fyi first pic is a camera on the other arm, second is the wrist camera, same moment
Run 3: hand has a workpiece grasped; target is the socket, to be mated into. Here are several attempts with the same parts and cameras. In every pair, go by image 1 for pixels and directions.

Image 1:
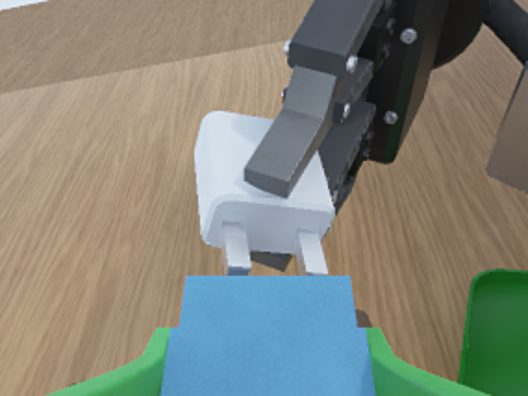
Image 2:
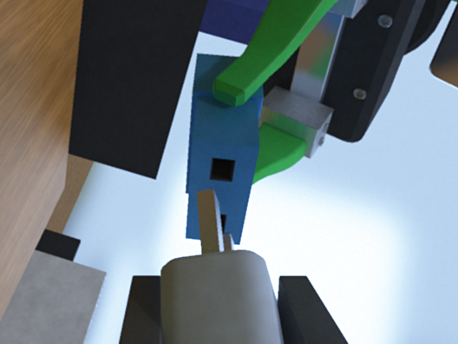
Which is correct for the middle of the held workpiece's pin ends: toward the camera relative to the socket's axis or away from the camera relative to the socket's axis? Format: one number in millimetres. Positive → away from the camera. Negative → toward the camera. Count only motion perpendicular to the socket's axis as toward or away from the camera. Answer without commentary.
0.4

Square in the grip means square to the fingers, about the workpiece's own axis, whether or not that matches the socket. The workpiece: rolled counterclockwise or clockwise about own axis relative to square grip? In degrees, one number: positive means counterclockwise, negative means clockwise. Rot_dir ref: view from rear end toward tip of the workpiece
16.2

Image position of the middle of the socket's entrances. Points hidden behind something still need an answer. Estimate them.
(268, 298)

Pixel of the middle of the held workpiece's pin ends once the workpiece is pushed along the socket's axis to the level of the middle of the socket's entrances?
(277, 299)

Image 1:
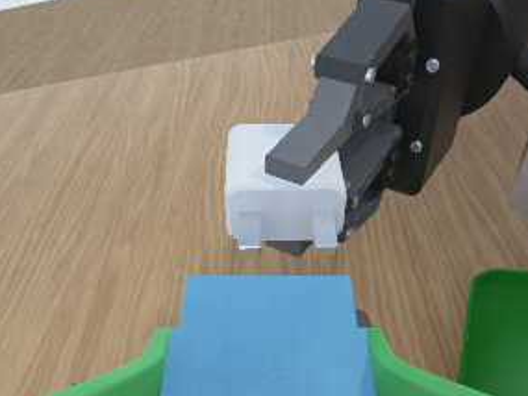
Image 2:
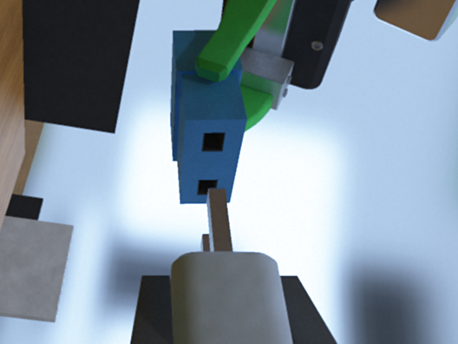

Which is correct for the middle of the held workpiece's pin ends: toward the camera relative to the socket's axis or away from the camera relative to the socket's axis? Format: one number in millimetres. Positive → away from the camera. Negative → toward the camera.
2.3

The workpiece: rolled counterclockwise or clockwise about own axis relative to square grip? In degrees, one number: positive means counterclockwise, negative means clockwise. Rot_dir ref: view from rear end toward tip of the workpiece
0.0

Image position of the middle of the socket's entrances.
(268, 298)

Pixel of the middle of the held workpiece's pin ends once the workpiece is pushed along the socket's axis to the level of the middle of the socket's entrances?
(289, 303)

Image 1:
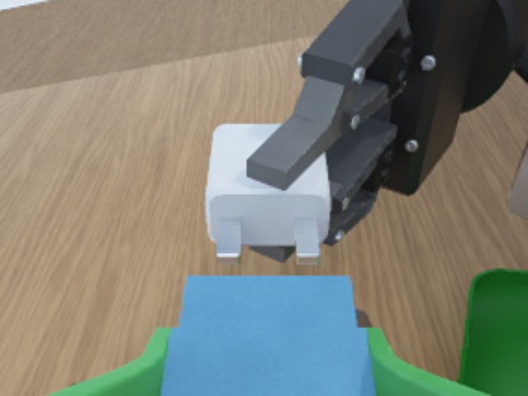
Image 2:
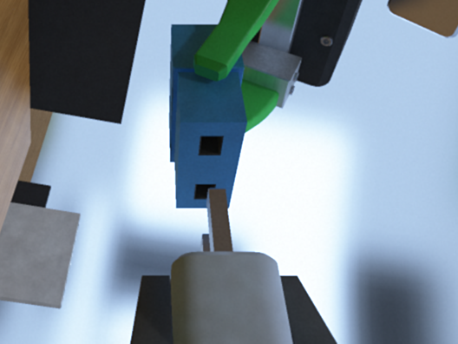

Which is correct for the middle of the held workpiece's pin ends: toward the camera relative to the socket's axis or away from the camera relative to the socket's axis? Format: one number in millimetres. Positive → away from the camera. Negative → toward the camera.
0.0

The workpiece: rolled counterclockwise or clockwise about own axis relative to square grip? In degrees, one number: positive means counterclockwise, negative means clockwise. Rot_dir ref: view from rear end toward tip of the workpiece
0.0

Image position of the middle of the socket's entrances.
(268, 298)

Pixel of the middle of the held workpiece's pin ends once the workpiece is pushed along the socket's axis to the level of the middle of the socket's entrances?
(268, 298)

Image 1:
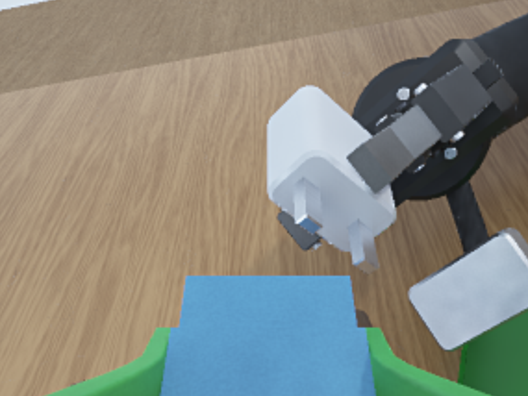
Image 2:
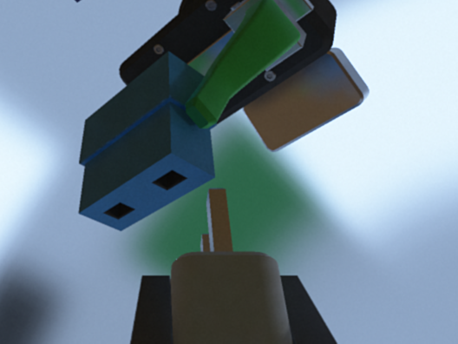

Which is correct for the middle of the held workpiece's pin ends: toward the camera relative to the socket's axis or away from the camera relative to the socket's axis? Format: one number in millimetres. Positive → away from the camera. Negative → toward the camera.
-5.5

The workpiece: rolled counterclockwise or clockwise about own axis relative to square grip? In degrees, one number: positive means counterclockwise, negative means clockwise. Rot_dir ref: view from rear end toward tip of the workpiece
0.0

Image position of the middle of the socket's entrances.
(268, 298)

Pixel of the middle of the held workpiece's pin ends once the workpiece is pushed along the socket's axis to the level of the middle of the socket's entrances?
(343, 278)
